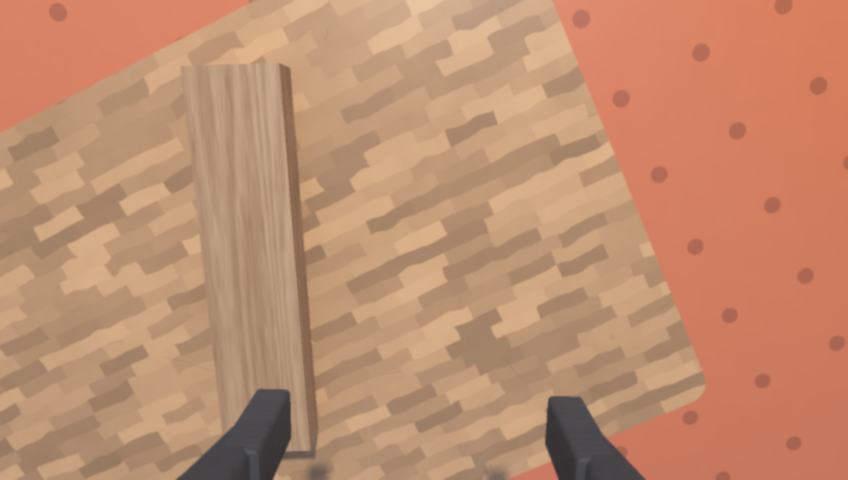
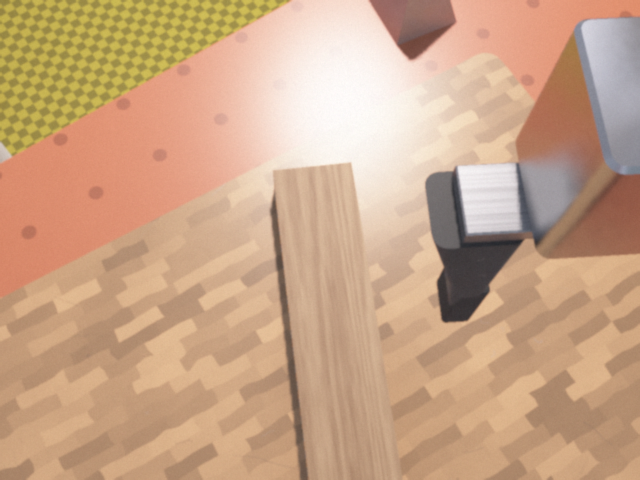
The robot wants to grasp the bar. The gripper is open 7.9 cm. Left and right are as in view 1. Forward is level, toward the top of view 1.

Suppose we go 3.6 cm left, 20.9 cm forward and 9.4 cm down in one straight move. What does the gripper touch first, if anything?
Nothing
